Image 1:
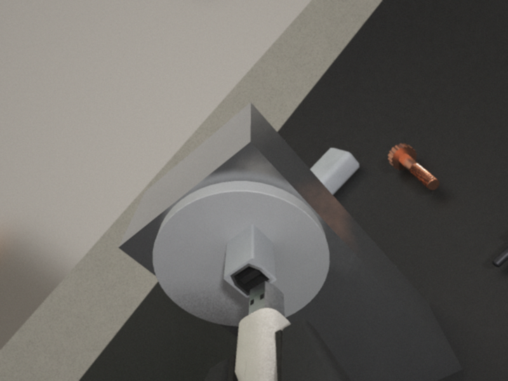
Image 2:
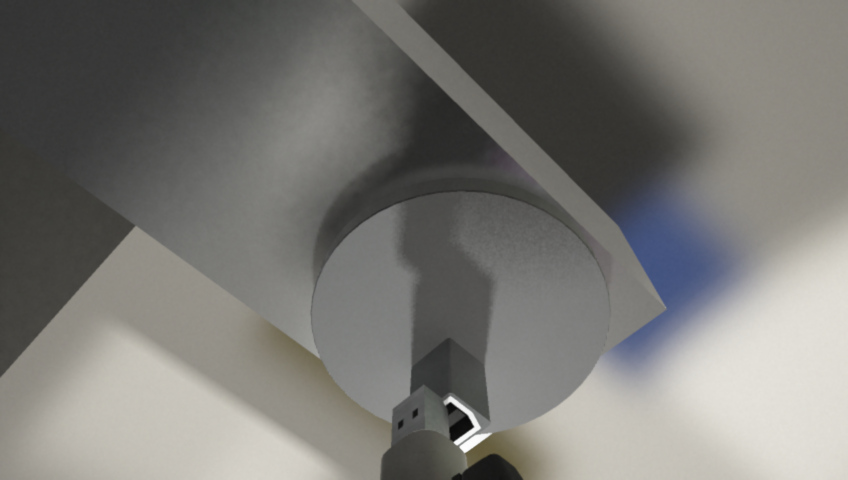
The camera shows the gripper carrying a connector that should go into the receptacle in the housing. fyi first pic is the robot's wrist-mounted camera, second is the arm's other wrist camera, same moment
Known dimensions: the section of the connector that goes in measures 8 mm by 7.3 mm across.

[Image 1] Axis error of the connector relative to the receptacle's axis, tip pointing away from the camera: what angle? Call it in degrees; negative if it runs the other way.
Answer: 0

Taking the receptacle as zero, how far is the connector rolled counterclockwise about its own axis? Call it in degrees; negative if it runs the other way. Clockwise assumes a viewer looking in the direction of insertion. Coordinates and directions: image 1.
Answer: -1

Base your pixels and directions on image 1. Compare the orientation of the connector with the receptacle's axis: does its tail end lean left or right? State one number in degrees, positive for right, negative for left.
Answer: -2

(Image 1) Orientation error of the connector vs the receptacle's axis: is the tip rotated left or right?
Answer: Right

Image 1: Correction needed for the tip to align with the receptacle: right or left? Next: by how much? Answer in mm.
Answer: 4.4 mm left

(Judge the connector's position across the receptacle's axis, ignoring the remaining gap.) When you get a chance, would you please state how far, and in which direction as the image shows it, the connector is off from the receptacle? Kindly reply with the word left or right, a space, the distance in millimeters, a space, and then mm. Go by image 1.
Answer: right 4.4 mm

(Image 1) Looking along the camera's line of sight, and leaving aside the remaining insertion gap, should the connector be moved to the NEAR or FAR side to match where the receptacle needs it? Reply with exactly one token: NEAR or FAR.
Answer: NEAR

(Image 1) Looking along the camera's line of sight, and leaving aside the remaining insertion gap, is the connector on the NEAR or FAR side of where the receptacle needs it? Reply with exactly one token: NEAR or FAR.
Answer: FAR
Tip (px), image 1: [265, 292]
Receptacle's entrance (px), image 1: [250, 278]
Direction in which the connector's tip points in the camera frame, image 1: [0.03, -0.49, 0.87]
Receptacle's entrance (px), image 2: [449, 424]
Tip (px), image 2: [422, 406]
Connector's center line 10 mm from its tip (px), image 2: [423, 449]
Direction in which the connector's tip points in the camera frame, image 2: [-0.01, -0.48, 0.88]
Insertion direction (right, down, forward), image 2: [0.02, -0.48, 0.88]
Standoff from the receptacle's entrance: 0.3 mm
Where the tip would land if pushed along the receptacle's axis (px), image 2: [422, 405]
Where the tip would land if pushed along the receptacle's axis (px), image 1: [265, 291]
